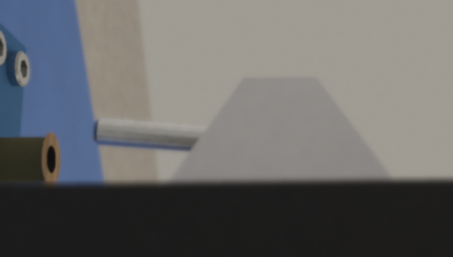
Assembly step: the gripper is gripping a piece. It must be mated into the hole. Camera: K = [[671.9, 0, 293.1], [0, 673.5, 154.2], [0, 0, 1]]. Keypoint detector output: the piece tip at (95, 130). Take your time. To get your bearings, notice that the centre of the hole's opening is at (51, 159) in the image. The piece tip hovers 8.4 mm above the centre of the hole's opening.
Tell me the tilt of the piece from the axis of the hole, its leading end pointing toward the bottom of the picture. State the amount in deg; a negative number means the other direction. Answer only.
-5
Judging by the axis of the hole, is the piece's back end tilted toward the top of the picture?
no
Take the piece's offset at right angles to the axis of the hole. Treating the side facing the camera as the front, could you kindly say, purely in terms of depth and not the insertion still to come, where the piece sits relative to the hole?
In front of it
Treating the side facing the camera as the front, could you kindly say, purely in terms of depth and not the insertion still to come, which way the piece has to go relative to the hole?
Toward the back
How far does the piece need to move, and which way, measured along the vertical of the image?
4 mm toward the bottom
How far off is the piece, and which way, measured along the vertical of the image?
4 mm toward the top
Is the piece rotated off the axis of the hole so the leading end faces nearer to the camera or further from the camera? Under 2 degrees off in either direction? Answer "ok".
nearer
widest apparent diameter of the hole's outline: 28 px
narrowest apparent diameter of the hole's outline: 10 px
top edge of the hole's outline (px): (50, 145)
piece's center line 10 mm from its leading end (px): (165, 136)
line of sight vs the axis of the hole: 71 degrees
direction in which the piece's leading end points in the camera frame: [-0.99, -0.08, -0.14]
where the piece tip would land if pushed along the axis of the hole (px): (36, 131)
